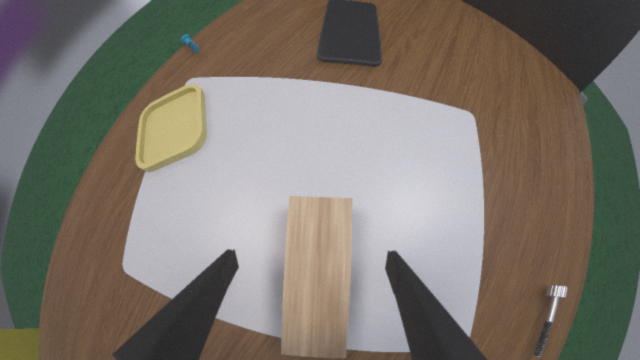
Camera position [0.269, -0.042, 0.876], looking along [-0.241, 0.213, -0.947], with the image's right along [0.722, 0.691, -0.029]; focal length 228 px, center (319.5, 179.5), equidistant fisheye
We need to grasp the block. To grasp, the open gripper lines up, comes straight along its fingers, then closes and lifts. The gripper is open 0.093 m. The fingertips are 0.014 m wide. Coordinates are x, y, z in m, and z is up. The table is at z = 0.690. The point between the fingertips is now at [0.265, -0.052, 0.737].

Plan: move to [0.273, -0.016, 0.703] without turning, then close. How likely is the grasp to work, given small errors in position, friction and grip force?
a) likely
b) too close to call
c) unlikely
b

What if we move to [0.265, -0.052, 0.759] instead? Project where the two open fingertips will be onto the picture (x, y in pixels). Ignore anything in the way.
[222, 258] and [396, 260]

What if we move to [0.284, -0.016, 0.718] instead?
[299, 241] and [427, 236]

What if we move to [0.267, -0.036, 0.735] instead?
[255, 243] and [402, 242]

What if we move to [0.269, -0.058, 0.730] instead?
[239, 268] and [382, 270]

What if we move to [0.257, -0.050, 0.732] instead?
[233, 247] and [376, 249]
